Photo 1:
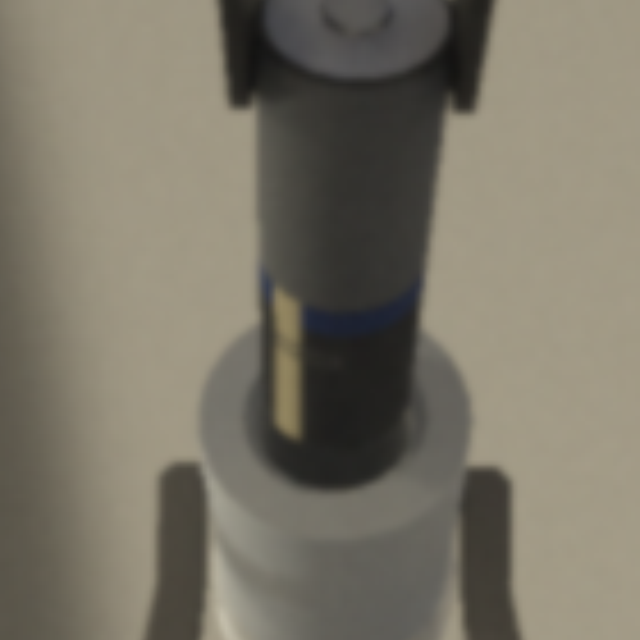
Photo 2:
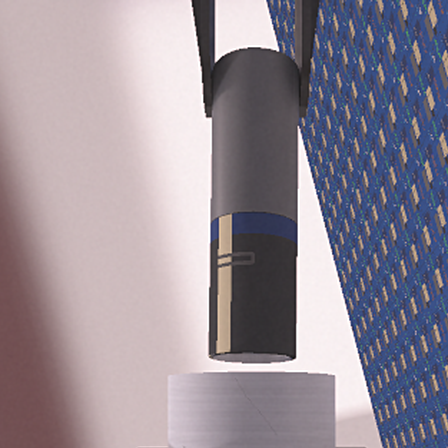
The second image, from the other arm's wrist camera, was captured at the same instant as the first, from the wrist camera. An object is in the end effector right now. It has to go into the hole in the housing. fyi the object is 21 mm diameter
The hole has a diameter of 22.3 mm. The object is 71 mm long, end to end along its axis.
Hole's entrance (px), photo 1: (335, 415)
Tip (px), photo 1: (336, 386)
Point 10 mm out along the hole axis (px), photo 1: (335, 378)
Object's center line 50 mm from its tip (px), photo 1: (348, 144)
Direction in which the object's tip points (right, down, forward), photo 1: [-0.12, 0.43, 0.90]
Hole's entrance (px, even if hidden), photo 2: (251, 376)
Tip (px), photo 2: (252, 359)
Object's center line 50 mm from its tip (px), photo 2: (255, 152)
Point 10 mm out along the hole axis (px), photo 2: (251, 334)
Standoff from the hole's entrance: 4.3 mm
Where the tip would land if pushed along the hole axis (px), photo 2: (252, 377)
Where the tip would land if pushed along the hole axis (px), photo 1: (336, 402)
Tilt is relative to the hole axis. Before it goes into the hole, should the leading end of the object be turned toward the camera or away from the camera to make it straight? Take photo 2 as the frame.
away
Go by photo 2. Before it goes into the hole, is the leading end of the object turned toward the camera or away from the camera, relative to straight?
toward
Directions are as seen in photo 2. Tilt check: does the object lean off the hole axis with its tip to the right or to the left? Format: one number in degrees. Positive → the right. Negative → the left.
-1
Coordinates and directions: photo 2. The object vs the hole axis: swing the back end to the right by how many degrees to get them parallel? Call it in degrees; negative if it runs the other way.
-1
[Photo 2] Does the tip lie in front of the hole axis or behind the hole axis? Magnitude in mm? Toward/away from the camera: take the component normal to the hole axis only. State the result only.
Behind, 2.1 mm
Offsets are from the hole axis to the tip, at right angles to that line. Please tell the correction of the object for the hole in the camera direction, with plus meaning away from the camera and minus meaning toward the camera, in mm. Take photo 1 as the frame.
-2.1 mm
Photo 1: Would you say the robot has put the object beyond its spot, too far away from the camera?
Yes
